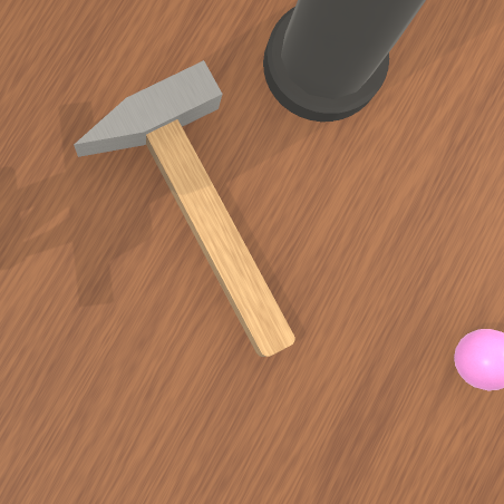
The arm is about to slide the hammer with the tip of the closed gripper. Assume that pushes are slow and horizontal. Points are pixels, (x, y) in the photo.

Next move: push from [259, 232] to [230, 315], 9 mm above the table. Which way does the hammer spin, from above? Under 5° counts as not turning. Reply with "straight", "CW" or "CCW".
CW
